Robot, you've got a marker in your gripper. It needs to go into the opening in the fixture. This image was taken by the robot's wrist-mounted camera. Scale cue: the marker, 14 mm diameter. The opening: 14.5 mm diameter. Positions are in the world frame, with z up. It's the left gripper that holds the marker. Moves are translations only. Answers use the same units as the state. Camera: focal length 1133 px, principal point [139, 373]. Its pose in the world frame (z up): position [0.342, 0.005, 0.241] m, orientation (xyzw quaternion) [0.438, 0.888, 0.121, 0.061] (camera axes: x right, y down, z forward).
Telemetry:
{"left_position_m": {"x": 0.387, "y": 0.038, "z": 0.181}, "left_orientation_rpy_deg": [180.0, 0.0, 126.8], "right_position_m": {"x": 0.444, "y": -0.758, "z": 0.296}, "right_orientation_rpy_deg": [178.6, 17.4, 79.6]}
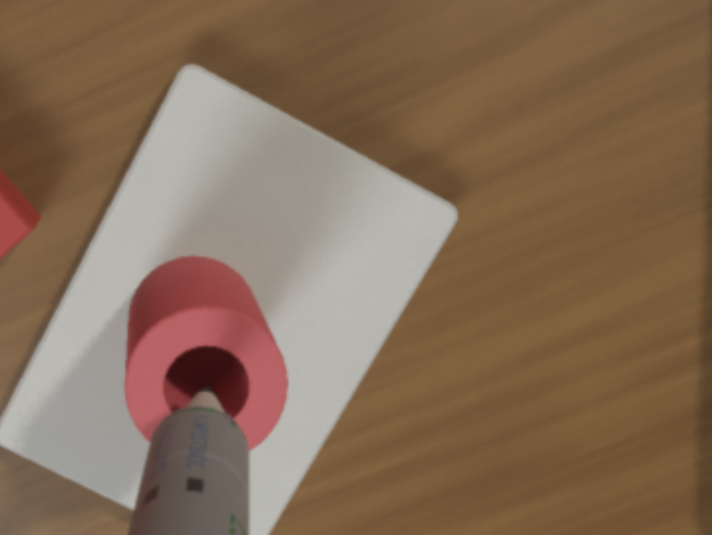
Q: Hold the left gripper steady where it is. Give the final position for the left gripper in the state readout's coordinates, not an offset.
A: {"x": 0.387, "y": 0.038, "z": 0.181}
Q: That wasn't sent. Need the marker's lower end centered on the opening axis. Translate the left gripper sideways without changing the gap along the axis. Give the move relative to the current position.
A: {"x": 0.000, "y": 0.000, "z": 0.000}
